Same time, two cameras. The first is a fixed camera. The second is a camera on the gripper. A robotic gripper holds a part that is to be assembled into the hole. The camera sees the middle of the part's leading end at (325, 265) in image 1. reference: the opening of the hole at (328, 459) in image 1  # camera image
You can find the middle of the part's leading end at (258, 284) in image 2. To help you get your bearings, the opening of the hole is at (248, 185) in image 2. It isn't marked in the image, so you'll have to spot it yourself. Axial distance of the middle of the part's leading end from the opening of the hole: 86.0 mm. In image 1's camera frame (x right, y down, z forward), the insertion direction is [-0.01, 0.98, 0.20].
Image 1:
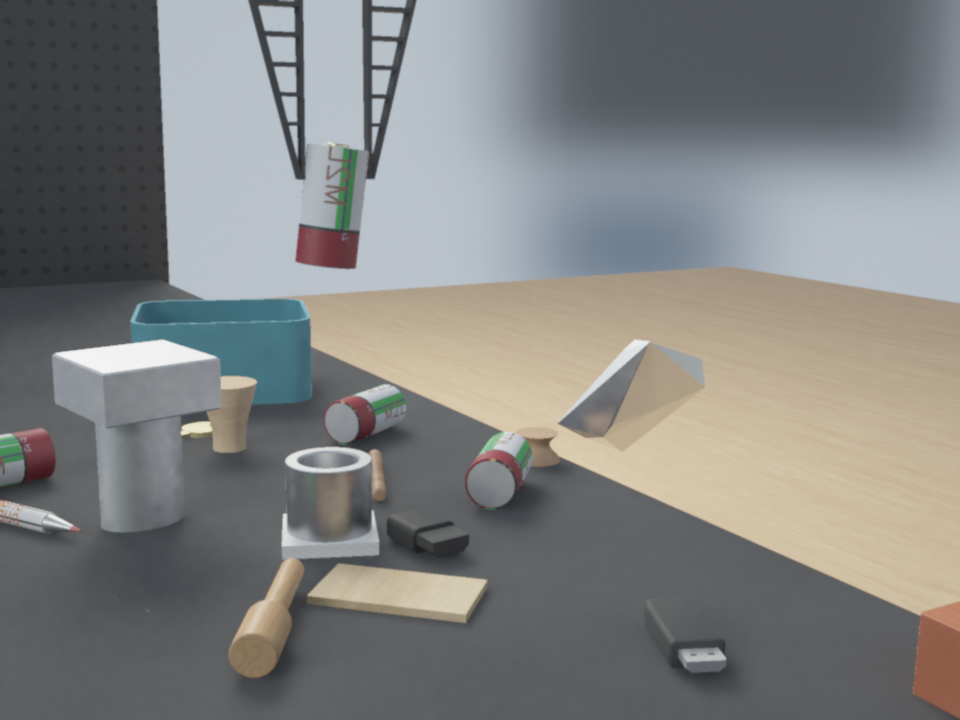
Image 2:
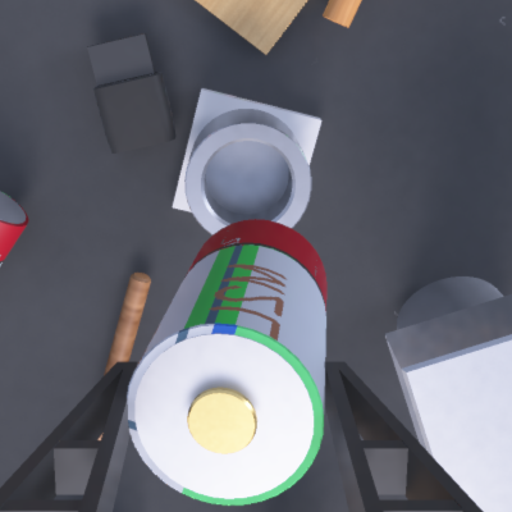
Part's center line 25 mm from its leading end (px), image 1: (331, 206)
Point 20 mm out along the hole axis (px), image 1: (328, 415)
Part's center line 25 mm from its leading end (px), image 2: (244, 338)
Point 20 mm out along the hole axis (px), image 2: (249, 201)
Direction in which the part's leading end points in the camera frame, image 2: [0.13, -0.22, 0.97]
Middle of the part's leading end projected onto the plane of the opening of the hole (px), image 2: (248, 185)
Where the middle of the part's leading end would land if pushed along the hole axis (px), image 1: (328, 459)
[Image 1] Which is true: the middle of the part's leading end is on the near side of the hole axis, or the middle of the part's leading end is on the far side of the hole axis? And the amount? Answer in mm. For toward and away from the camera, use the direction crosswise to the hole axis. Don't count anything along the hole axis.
0 mm
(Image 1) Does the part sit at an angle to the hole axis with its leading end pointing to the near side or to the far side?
Near side
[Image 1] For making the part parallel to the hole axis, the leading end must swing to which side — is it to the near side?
No
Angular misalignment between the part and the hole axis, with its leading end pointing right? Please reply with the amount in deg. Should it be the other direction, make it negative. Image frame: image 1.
-6.9
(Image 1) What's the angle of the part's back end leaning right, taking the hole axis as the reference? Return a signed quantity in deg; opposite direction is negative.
6.9
